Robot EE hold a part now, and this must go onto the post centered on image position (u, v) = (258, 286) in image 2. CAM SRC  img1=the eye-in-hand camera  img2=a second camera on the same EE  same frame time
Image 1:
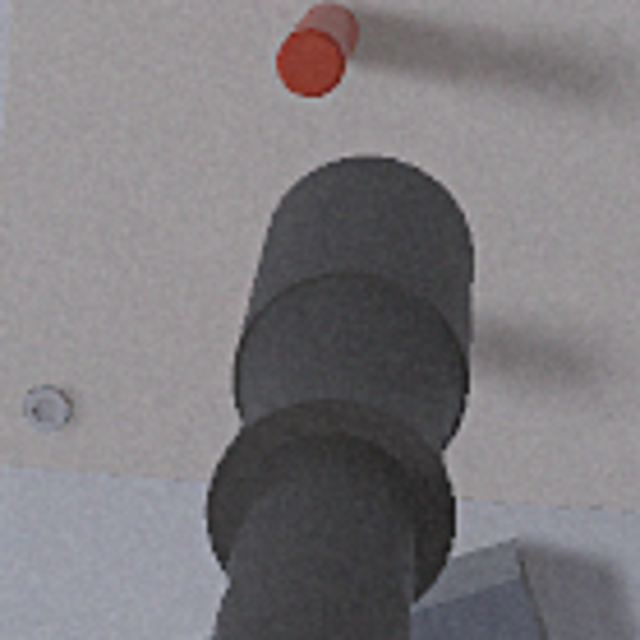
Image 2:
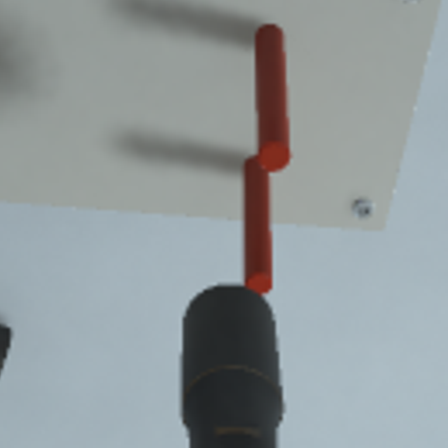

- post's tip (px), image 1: (310, 63)
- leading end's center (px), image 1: (369, 254)
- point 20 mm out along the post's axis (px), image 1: (295, 88)
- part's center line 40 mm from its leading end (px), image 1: (329, 528)
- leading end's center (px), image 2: (229, 325)
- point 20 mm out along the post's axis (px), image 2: (259, 370)
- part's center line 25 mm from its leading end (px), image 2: (232, 426)
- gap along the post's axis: 2.14 cm
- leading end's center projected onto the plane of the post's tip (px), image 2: (229, 232)
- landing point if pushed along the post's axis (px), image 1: (377, 209)
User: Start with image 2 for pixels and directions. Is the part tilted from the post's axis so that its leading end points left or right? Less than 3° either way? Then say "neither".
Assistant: neither
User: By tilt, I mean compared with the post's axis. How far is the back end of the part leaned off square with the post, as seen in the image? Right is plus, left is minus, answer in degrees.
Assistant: 1.6°
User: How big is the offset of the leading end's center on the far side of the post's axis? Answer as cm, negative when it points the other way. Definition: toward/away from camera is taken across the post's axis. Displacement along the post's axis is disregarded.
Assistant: -1.08
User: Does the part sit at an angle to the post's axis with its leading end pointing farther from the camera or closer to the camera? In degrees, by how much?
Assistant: farther, 11.7°
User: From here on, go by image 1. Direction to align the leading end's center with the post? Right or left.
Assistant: left
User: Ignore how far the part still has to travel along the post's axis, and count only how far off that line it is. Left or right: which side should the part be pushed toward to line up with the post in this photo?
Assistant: left
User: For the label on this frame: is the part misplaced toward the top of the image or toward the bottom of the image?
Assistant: Bottom
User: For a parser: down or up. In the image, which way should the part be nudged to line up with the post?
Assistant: up
